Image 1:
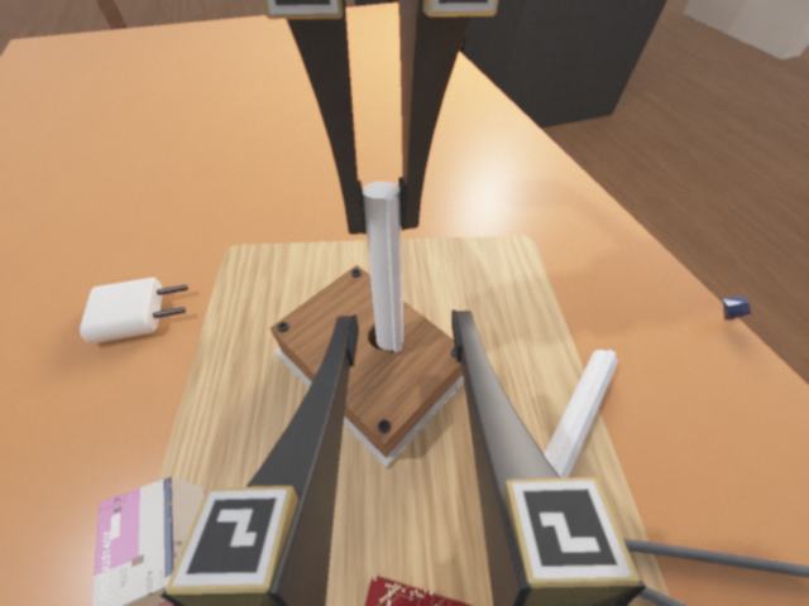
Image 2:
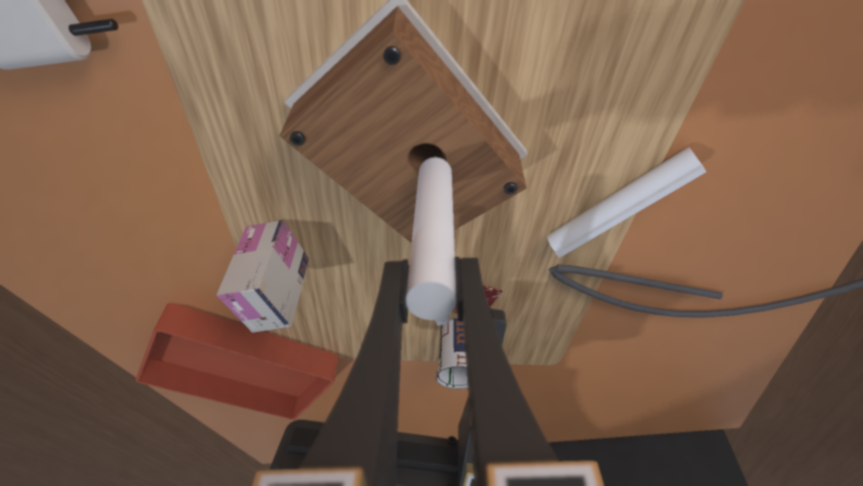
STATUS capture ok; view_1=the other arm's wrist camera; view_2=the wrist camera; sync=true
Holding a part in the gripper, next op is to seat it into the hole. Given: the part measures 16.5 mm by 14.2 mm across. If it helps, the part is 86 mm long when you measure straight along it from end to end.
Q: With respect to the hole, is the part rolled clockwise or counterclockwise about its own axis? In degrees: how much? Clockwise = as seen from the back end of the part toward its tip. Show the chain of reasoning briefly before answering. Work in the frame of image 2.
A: Across its tip, its midline runs from (420, 178) to (450, 167)
Matched to the hole, that would run from (423, 182) to (447, 163)
So it's rolled about 16° clockwise
Answer: 16° clockwise
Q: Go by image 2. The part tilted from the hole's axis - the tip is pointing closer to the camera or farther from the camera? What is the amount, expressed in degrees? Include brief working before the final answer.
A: If it were straight, the part would be seen about 37° from end-on
It's seen about 25° from end-on
Its back end leans 37 - 25 = 12° closer to the camera, so its tip points farther from the camera
Answer: 12° farther
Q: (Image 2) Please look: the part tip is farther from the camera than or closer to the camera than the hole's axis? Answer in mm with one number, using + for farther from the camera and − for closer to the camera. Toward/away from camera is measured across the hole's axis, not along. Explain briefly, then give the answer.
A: Image 2: tip at (435, 172), hole at (426, 160)
Image 1: tip at (390, 339), hole at (382, 335)
Let g be the gap along the axis, d the offset away from image 2's camera, and s the offset to the right in image 2
s ≈ 4.1 mm
In image 2 it looks 5.4 mm out along the axis: 0.58 g + 0.82 d - 0.01 s = 5.4
In image 1 it looks -2.5 mm out along the axis: 0.51 g - 0.86 d + 0.02 s = -2.5
Solving: g = 2.8 mm, d = 4.7 mm
Answer: 4.7
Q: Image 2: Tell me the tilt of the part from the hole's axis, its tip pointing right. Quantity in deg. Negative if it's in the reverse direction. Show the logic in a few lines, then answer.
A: Tip at (435, 172)
50 mm back along its center line: (433, 233)
If it were straight, that would be at (434, 256)
The difference has a component of 2.2 px left
At about 2.81 px/mm, that's 2.2 / 2.81 = 0.8 mm
Its back end leans asin(0.8 / 50) = 1° that way, so its tip points right
Answer: 1
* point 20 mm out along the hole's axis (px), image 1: (381, 315)
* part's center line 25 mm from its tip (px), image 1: (388, 305)
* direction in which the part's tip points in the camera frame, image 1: [0.02, 0.74, 0.68]
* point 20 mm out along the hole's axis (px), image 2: (425, 189)
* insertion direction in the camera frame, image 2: [0.01, -0.72, 0.69]
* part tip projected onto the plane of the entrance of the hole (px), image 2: (435, 168)
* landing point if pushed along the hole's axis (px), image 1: (390, 342)
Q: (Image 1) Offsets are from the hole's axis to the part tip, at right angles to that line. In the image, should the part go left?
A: Yes
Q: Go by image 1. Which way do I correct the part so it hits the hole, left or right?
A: left
